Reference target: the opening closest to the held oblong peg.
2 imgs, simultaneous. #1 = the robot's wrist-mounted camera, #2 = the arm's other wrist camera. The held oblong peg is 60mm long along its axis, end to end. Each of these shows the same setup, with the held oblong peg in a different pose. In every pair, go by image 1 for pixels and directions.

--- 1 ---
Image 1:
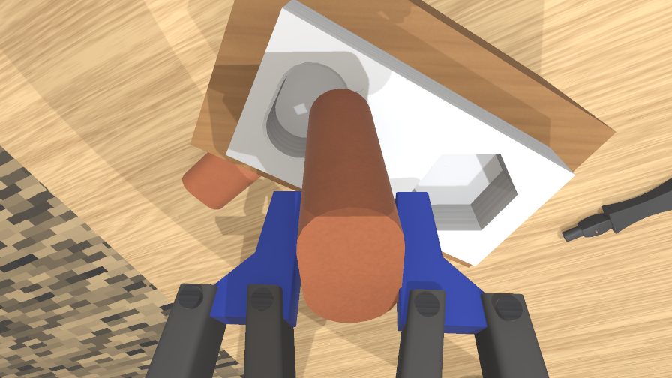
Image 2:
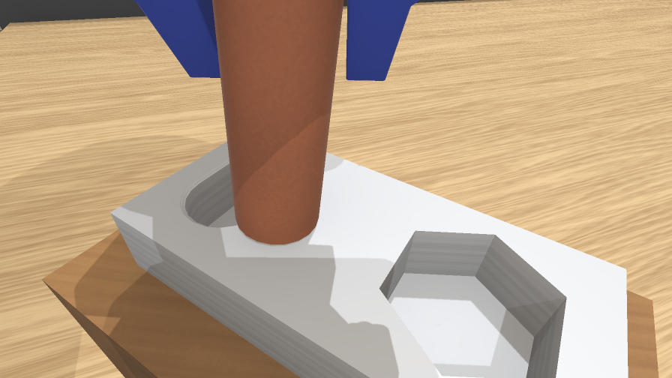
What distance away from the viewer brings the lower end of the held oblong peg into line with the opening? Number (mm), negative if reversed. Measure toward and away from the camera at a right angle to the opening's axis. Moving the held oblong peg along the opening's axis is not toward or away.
-3.6

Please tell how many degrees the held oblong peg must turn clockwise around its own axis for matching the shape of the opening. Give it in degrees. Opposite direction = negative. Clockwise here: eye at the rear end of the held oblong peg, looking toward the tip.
+30

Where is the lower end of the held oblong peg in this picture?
(341, 136)

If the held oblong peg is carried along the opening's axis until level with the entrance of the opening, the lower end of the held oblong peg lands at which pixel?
(341, 134)

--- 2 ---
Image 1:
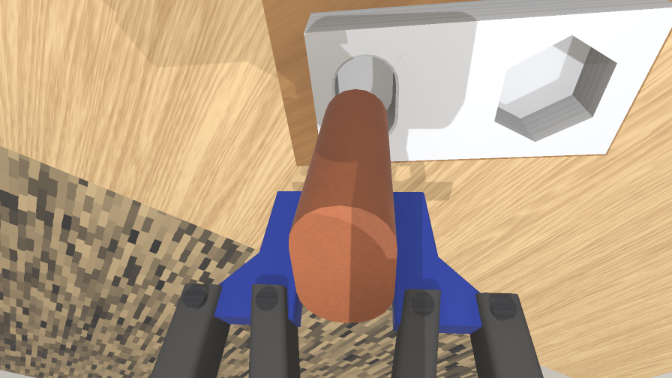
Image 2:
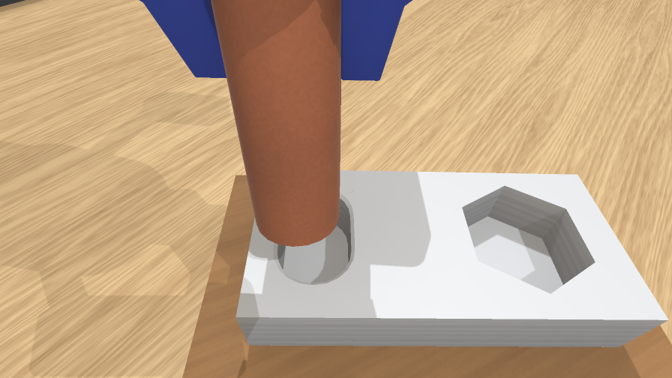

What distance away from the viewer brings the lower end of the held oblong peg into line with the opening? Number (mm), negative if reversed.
-2.8

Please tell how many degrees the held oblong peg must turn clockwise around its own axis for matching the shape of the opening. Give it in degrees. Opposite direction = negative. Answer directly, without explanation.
-2

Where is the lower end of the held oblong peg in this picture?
(356, 137)

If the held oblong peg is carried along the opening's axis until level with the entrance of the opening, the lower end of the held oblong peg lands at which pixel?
(356, 110)

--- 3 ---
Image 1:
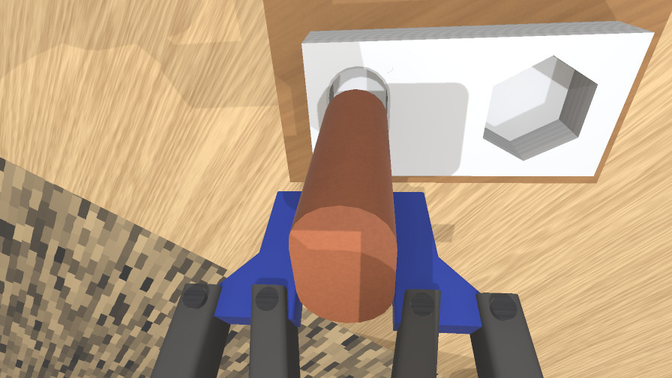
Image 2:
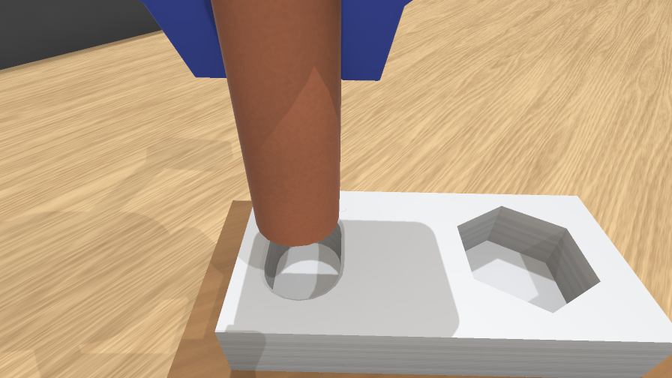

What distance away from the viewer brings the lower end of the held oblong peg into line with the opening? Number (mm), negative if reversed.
0.0

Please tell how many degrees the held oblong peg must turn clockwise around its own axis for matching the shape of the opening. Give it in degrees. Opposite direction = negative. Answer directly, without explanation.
0

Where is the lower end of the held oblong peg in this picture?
(356, 137)

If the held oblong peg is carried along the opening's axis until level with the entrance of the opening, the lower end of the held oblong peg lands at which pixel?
(358, 115)

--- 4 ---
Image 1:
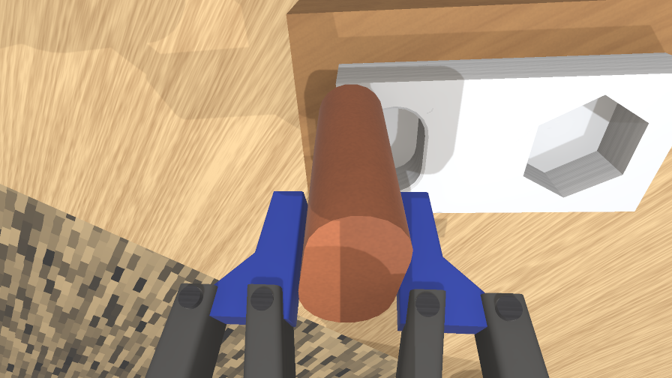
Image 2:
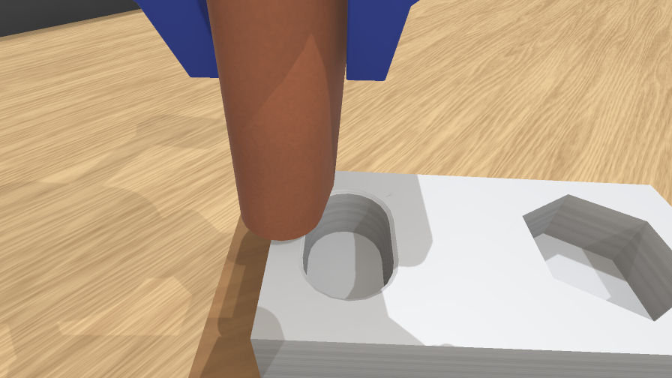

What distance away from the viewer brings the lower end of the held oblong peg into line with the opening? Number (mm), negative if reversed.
+11.9

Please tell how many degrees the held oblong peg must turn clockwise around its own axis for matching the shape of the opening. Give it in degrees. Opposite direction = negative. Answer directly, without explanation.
-12

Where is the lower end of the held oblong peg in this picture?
(347, 131)

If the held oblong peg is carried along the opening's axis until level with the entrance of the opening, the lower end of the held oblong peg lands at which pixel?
(347, 127)

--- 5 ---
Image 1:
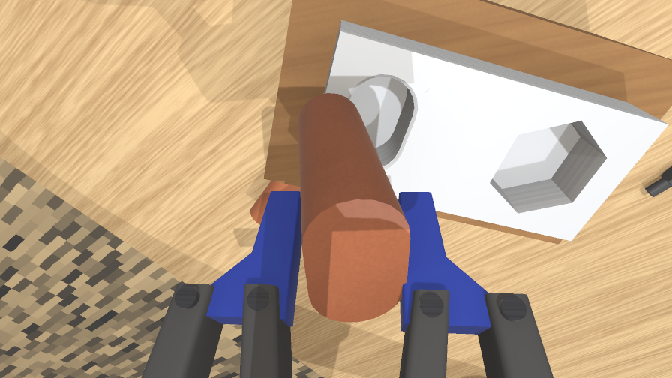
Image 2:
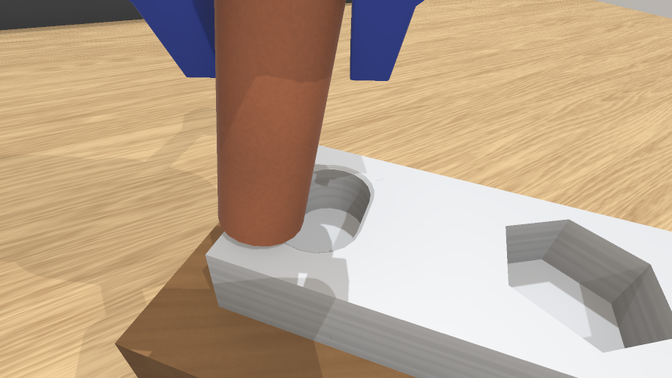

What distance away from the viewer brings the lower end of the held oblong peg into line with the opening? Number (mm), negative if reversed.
-2.9

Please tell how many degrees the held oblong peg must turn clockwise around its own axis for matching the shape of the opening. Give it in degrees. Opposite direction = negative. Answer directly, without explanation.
+17

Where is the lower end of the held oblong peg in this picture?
(330, 141)

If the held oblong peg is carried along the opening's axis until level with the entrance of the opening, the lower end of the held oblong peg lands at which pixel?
(330, 137)

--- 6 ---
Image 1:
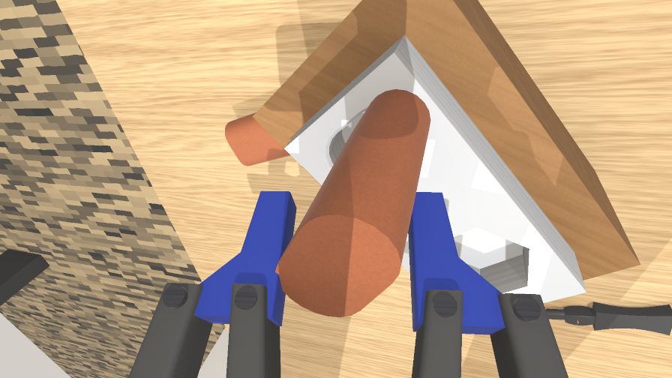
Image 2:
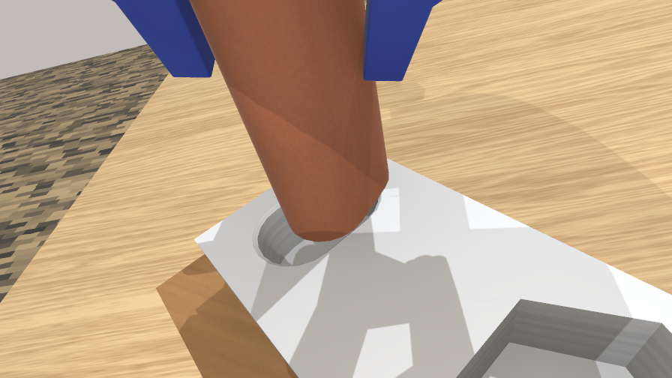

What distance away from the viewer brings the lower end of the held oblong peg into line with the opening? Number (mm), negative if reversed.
+7.0

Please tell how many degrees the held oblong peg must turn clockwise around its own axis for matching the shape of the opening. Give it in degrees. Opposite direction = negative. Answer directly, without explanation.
+18

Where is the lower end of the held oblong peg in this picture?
(387, 135)

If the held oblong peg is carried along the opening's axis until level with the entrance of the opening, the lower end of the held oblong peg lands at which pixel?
(387, 134)
